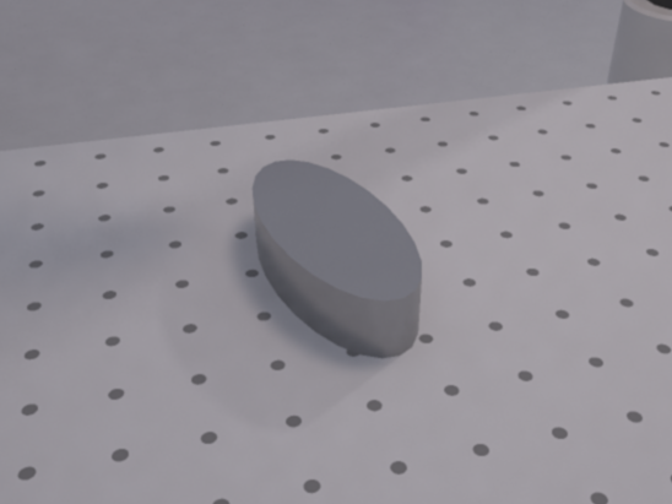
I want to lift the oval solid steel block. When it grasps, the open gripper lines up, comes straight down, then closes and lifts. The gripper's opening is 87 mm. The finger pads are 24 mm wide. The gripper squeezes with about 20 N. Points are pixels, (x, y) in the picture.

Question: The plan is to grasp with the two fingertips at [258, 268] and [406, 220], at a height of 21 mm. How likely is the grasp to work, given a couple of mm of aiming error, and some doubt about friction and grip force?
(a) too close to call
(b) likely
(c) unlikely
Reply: a
